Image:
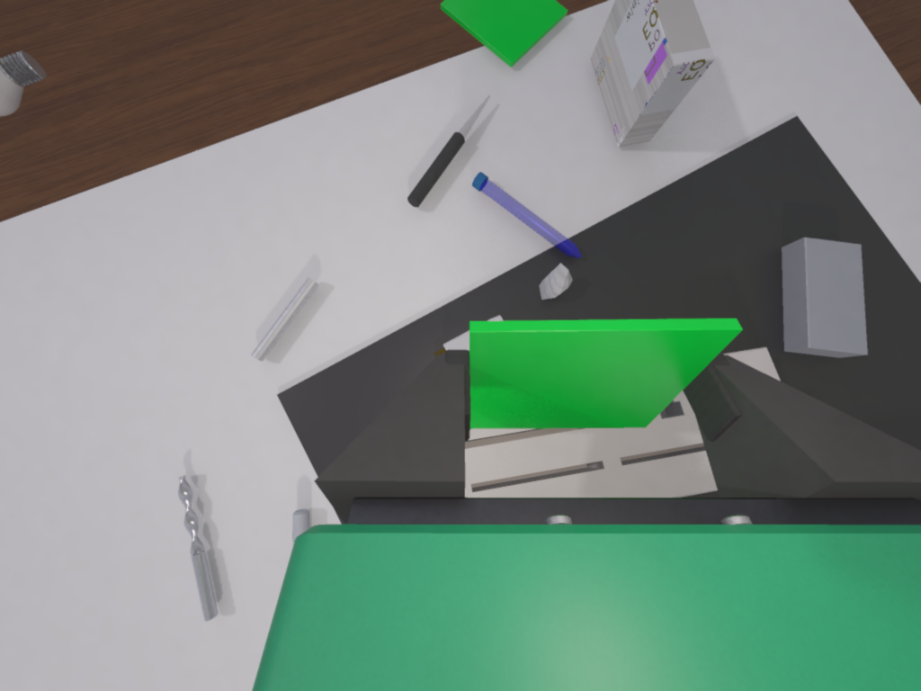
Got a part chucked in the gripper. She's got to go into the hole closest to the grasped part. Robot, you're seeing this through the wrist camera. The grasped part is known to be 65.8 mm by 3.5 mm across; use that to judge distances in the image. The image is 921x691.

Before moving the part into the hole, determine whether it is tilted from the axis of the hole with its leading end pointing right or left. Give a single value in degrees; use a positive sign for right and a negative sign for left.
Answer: +2
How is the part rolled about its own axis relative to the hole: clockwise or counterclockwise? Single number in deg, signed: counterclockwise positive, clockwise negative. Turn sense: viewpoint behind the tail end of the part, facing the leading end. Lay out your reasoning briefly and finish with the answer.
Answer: Across its leading end, its midline runs from [470, 424] to [644, 423]
Matched to the hole, that would run from [471, 438] to [638, 410]
So it's rolled about 10° clockwise
Final answer: -10
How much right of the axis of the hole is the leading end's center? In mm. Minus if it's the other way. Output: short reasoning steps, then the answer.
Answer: Leading end at [556, 424], hole at [529, 433]
Gap along the axis ≈ 46.7 mm
Pushed straight in, it lands at [531, 431]
Its miss has a component of 2.0 px right
Scale that way ≈ 1.98 px/mm
Offset = 2.0 / 1.98 = 1.0 mm
Final answer: +1.0
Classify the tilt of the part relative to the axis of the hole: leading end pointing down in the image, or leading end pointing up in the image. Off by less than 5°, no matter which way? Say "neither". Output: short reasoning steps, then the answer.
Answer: Leading end at [556, 424]
50 mm back along its center line: [592, 348]
If it were straight, that would be at [612, 407]
The difference has a component of 62.0 px up in the image
At about 3.84 px/mm, that's 62.0 / 3.84 = 16.1 mm
Its tail end leans asin(16.1 / 50) = 19° that way, so its leading end points down in the image
Final answer: Down
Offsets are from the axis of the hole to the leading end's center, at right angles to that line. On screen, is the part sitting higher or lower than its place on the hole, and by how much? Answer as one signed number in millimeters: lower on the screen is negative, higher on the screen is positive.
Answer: +1.1 mm
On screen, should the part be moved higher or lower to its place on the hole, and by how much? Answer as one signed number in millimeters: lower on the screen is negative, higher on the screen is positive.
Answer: -1.1 mm
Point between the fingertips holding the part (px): [578, 365]
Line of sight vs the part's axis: 27°
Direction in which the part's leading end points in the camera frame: [0.02, 0.58, 0.81]
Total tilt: 19°
